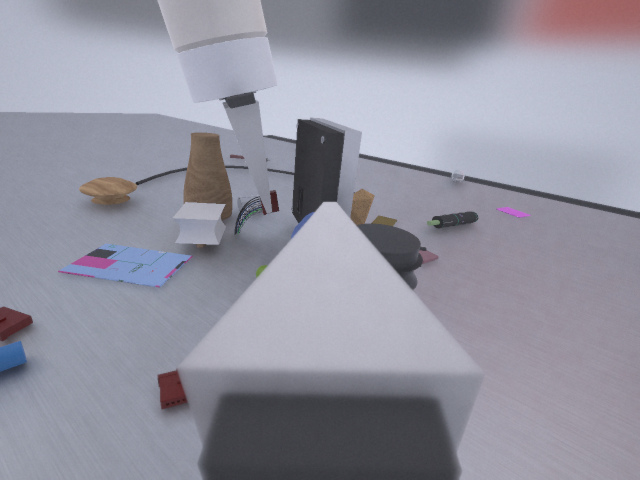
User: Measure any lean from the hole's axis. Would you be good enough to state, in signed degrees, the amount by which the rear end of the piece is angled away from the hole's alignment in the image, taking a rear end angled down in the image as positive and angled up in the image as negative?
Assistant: +11.2°
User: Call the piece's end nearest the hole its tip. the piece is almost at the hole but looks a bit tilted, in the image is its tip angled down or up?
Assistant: its tip is angled up.
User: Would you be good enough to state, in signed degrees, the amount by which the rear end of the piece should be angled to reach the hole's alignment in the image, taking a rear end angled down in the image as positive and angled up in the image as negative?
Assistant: -11.2°
